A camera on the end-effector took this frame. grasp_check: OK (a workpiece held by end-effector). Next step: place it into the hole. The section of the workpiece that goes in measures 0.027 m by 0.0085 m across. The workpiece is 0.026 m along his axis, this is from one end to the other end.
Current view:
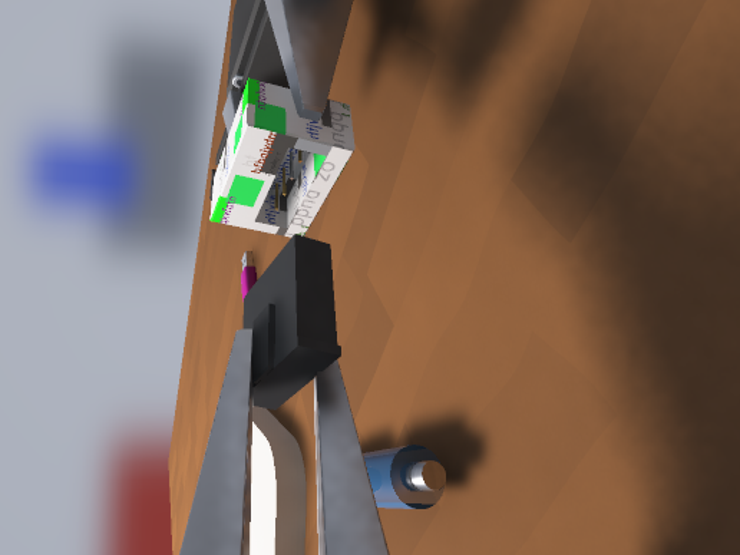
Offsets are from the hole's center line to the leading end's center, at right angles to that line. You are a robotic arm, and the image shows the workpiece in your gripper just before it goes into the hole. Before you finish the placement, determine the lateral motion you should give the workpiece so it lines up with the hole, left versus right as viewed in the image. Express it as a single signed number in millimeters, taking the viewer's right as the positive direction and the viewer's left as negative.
+1.0 mm
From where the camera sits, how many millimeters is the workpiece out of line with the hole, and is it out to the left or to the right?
1.0 mm, to the left
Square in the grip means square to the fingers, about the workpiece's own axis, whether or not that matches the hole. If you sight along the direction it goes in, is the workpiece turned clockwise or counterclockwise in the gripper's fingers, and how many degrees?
Clockwise, 26 degrees
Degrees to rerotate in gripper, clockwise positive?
-26°
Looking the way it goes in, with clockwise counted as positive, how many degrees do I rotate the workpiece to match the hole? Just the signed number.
-7
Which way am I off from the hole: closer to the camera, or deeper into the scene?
Deeper into the scene.
